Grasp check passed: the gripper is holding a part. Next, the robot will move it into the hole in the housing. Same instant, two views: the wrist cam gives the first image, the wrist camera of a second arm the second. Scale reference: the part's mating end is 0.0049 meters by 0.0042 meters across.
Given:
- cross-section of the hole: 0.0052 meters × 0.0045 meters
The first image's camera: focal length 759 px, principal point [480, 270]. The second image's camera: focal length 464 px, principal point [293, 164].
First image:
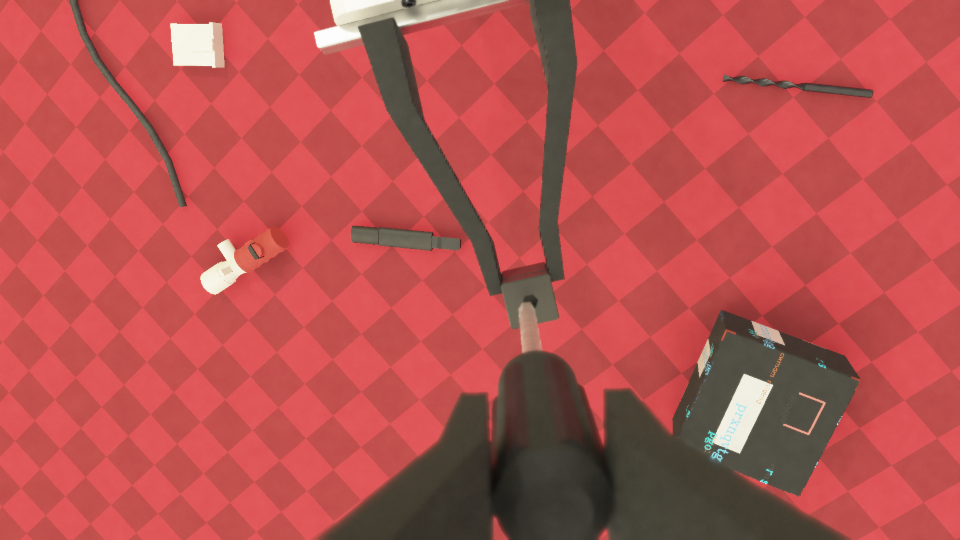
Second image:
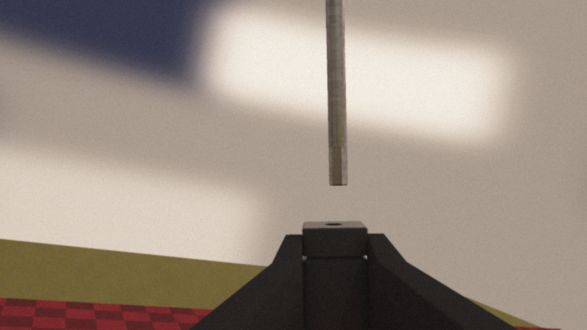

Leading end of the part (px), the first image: [526, 308]
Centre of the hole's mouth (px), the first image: [530, 301]
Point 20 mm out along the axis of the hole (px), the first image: [532, 315]
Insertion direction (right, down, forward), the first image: [0.03, -0.16, 0.99]
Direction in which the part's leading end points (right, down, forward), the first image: [0.03, -0.16, 0.99]
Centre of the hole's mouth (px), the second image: [333, 224]
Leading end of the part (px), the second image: [338, 185]
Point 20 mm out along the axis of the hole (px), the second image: [332, 147]
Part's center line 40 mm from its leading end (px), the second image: [335, 32]
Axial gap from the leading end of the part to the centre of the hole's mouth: 10 mm
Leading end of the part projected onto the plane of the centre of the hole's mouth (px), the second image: [339, 224]
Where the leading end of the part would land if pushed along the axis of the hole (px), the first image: [525, 302]
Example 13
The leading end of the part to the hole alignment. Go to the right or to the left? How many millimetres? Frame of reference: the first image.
Right, 2 mm
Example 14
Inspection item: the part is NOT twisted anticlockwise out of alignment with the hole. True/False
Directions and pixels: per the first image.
True
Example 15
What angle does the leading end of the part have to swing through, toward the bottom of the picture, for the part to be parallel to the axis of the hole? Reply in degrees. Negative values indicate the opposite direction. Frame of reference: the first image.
0
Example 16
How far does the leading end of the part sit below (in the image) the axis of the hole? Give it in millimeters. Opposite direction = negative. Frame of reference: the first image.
0
